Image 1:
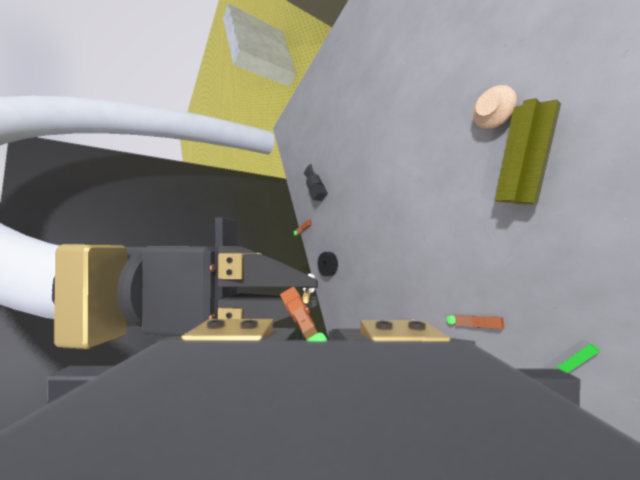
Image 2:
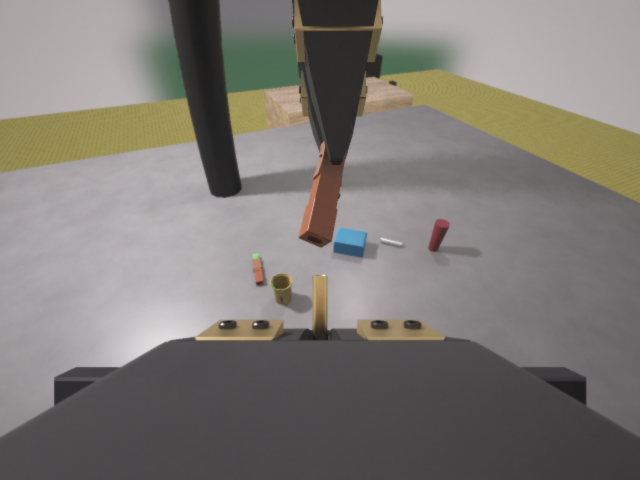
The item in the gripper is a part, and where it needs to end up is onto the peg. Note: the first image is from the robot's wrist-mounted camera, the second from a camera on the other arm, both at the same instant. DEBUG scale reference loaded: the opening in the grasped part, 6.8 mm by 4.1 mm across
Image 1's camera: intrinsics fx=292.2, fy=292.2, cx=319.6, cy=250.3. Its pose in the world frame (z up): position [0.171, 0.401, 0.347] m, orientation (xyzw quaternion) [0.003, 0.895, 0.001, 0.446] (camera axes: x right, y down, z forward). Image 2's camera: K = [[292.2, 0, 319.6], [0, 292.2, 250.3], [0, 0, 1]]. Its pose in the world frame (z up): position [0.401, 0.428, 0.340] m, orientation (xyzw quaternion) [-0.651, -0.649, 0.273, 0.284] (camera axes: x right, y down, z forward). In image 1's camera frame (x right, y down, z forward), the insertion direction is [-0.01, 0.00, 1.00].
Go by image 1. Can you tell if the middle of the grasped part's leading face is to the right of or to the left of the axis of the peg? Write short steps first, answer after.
Leading end at [291, 298], peg at [305, 298]
Gap along the axis ≈ 13.7 mm
Pushed straight on, it lands at [293, 294]
Its miss has a component of 12.2 px to the left
Scale that way ≈ 1.64 px/mm
Offset = 12.2 / 1.64 = 7.4 mm
So: Left
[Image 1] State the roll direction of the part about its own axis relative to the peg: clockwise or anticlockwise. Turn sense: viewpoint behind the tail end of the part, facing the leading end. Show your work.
Across its leading end, its midline runs from [284, 302] to [298, 294]
Matched to the peg, that would run from [283, 299] to [299, 298]
So it's rolled about 29° anticlockwise
So: Anticlockwise
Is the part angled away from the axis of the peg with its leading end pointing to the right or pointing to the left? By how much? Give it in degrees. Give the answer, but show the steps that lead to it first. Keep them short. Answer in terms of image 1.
Leading end at [291, 298]
30 mm back along its center line: [303, 320]
If it were straight, that would be at [285, 309]
The difference has a component of 17.4 px to the right
At about 2.17 px/mm, that's 17.4 / 2.17 = 8.0 mm
Its tail end leans asin(8.0 / 30) = 15° that way, so its leading end points to the left
So: 15° left
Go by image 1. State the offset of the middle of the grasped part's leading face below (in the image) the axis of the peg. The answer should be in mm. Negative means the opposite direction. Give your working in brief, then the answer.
Leading end at [291, 298], peg at [305, 298]
Gap along the axis ≈ 13.7 mm
Pushed straight on, it lands at [293, 294]
Its miss has a component of 3.7 px toward the top of the picture
Scale that way ≈ 1.64 px/mm
Offset = 3.7 / 1.64 = 2.3 mm
So: -2.3
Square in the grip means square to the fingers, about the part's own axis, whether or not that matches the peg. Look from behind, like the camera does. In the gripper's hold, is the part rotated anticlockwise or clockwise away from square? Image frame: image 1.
It's rotated anticlockwise by 27 degrees.
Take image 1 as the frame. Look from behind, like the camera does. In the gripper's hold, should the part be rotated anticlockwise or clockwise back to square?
It should be rotated clockwise by 27 degrees.
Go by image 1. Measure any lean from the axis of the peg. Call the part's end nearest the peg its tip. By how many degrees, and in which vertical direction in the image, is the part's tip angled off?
11° up
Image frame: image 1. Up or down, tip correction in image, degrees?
Down 11°
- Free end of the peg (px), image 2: [320, 275]
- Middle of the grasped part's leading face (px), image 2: [314, 240]
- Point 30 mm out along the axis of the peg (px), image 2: [320, 207]
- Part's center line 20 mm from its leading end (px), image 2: [323, 200]
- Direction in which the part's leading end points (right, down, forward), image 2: [-0.18, 0.89, -0.43]
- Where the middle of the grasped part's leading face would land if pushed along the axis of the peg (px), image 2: [314, 273]
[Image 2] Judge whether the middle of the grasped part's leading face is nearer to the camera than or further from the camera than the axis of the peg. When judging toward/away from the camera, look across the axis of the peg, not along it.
Nearer
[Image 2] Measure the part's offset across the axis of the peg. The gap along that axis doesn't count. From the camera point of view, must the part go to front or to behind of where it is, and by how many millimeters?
To behind, 7.4 mm
